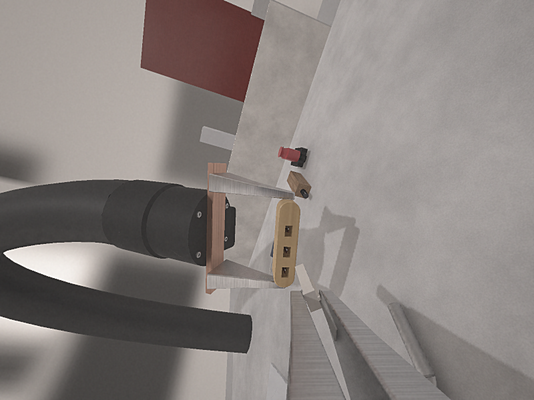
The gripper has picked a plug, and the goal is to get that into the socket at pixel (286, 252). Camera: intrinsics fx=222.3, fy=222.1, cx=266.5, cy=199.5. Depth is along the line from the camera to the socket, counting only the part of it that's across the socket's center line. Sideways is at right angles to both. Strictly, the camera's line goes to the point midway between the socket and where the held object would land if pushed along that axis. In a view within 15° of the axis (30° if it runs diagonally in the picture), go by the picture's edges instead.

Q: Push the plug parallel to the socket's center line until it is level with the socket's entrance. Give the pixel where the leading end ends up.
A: [290, 245]
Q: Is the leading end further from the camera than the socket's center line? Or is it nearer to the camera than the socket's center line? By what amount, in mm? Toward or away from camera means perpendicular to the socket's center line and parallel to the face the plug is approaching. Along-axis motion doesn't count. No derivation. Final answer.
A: 4.1 mm nearer
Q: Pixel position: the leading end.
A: [301, 270]
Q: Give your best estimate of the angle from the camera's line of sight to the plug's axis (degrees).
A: 28.7
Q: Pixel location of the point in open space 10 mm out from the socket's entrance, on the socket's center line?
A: [289, 257]
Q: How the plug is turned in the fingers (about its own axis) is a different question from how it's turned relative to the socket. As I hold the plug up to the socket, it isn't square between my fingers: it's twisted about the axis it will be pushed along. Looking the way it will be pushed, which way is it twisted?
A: Counterclockwise
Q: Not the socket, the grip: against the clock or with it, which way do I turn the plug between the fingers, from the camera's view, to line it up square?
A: with
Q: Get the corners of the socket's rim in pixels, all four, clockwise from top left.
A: [283, 246], [291, 246], [290, 257], [282, 257]
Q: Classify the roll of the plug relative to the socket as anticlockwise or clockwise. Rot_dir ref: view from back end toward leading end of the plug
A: Anticlockwise
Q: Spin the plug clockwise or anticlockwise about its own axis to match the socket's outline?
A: Clockwise
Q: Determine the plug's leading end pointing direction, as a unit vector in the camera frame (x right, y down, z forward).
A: [-0.02, -0.16, 0.99]
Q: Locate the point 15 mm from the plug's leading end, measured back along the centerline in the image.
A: [306, 284]
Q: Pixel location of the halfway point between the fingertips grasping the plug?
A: [310, 294]
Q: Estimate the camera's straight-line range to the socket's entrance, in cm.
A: 17.3 cm
